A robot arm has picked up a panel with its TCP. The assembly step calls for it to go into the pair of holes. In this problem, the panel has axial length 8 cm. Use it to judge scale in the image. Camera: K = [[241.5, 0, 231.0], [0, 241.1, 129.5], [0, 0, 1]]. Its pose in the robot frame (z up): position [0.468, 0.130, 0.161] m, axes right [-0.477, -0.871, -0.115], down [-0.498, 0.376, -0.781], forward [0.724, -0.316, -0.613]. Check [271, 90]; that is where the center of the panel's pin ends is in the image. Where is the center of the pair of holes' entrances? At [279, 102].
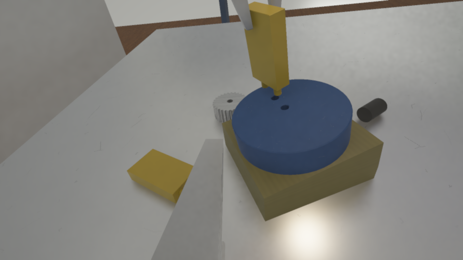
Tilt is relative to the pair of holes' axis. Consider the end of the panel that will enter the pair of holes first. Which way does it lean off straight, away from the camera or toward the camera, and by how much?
Away from the camera, 3°
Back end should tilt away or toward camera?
away
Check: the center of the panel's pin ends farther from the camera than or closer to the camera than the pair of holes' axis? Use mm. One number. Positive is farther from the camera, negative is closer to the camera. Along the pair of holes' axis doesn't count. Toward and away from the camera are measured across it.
+17
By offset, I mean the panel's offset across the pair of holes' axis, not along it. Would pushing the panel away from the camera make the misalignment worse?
Yes
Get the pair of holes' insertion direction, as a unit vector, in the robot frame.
[-0.02, -0.13, -0.99]
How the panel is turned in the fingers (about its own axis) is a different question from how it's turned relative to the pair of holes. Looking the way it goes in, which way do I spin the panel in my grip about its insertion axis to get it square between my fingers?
Clockwise
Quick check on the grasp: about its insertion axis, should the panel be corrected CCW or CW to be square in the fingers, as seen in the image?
CW
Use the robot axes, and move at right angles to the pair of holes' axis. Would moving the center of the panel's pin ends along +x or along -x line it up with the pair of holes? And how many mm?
17 mm -x
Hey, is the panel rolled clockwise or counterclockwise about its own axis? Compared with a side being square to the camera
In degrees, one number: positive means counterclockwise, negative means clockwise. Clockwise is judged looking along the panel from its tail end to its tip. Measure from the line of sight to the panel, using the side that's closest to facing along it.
+35
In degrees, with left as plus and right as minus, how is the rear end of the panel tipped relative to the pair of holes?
-2°
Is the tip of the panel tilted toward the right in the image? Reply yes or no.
no
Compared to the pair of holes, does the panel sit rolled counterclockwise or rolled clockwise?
Counterclockwise
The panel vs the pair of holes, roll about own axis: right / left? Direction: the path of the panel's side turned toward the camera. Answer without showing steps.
Right
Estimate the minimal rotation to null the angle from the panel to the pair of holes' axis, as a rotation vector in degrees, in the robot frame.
[0, 3, 0]
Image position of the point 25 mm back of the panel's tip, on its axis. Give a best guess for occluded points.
[268, 68]
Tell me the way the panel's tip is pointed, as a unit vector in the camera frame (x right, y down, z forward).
[0.21, 0.71, 0.67]
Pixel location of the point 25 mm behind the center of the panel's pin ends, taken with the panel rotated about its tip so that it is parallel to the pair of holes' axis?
[267, 68]
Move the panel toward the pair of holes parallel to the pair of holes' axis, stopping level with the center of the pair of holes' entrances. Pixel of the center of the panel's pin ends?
[272, 93]
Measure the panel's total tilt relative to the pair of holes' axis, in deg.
3
